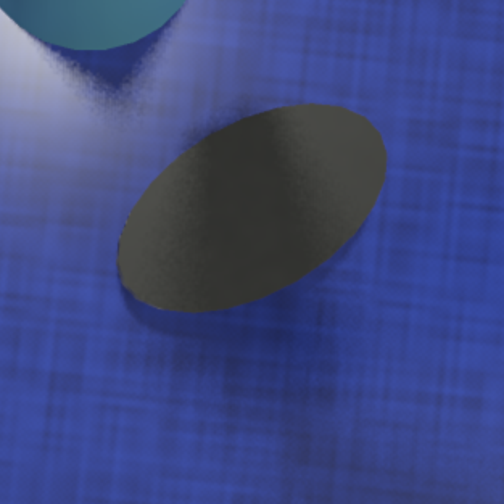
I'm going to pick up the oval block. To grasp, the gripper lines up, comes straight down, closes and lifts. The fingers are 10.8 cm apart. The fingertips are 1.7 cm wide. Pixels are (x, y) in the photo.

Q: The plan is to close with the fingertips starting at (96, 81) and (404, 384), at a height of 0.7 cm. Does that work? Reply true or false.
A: true
